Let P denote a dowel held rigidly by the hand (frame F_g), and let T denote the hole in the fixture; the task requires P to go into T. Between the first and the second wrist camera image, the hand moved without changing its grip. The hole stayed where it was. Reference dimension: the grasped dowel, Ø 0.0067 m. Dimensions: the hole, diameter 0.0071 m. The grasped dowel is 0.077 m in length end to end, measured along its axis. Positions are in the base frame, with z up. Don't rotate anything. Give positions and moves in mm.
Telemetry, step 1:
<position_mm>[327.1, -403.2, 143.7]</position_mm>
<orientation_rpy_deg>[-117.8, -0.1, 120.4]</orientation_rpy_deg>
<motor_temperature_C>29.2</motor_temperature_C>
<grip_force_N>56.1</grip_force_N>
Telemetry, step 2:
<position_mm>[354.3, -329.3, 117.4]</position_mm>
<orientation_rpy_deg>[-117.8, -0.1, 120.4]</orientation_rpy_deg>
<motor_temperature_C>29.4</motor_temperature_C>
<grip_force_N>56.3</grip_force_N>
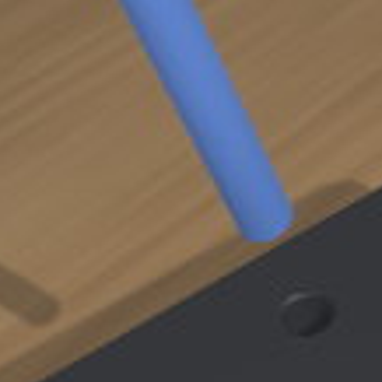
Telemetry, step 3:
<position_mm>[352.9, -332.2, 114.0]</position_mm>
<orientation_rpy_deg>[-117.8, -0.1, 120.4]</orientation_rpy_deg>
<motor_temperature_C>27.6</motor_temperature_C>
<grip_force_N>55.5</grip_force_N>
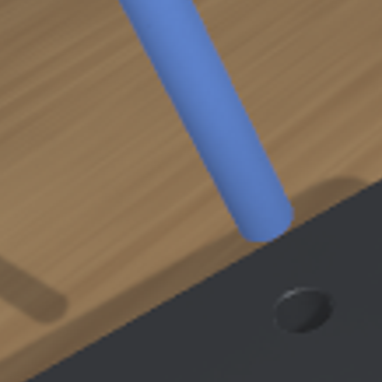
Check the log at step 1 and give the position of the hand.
[327.1, -403.2, 143.7]
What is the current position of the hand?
[352.9, -332.2, 114.0]
